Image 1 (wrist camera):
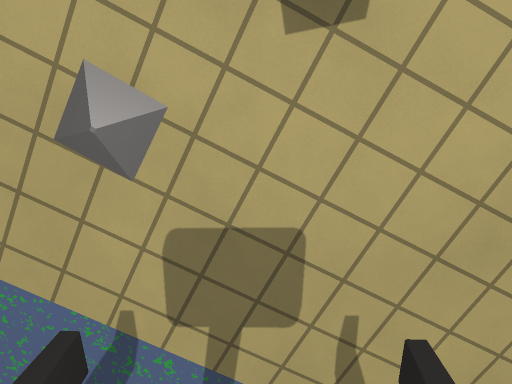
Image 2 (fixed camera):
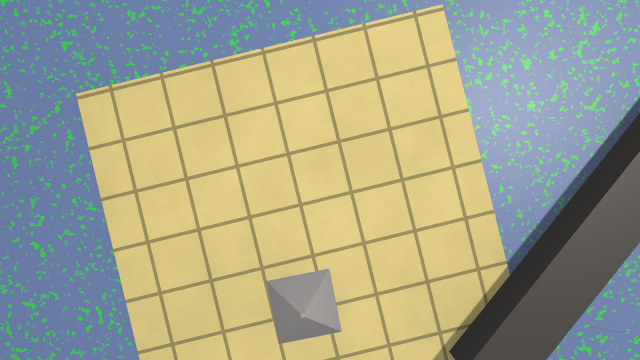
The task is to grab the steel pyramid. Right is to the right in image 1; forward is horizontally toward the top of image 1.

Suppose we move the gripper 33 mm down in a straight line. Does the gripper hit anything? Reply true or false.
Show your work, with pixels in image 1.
Path of the gripper's tip: (239, 357) to (247, 291)
Height above the table: 53 mm to 20 mm
Nothing is in the way.
Answer: false
